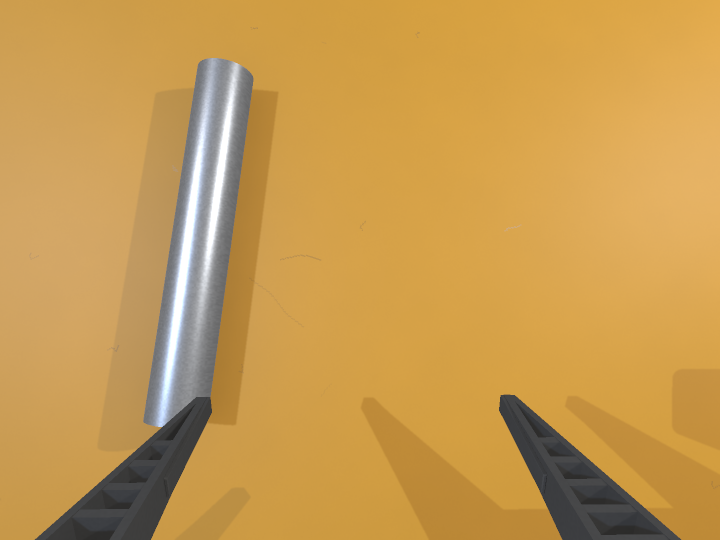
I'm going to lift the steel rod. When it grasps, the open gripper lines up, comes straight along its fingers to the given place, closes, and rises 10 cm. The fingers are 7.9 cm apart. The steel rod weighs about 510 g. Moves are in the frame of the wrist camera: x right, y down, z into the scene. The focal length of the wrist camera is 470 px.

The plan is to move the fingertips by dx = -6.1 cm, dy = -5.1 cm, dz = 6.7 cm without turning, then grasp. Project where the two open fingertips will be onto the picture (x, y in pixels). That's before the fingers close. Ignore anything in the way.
(115, 235) and (305, 234)

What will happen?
It's held firmly, and lifts cleanly.

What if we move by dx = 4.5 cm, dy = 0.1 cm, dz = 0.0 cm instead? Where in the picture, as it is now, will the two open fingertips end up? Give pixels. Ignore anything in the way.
(376, 409) and (663, 407)

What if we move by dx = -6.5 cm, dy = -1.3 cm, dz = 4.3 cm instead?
(71, 333) and (288, 332)

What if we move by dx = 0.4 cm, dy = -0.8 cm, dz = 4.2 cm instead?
(259, 349) and (477, 347)

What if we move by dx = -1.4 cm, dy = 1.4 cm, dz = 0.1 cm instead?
(163, 452) and (449, 450)

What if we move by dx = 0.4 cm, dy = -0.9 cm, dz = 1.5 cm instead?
(241, 361) and (499, 359)

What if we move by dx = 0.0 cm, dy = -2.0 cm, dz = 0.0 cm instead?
(211, 330) and (499, 328)
